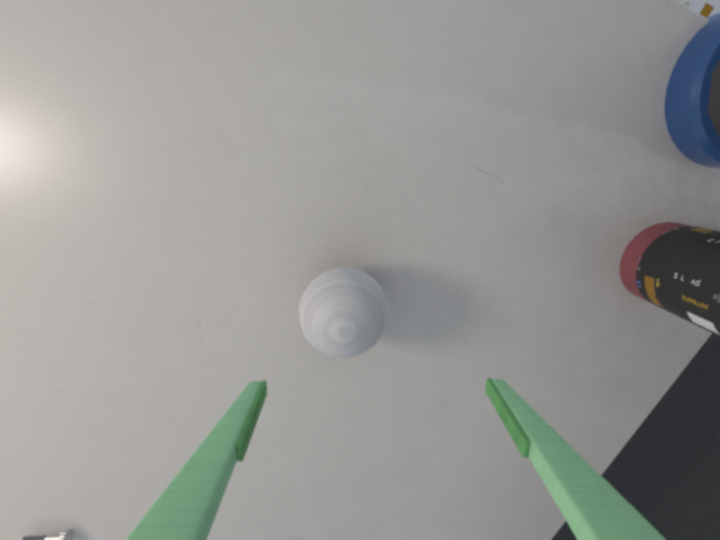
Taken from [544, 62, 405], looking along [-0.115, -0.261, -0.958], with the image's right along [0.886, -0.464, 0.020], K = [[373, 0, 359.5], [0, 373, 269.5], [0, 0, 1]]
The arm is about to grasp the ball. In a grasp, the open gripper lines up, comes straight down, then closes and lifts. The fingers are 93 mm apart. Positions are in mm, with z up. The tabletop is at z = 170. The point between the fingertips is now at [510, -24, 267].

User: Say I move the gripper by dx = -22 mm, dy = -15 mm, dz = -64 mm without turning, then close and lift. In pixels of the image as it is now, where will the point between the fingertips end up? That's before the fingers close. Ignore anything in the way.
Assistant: [349, 357]

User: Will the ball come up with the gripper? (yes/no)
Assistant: no
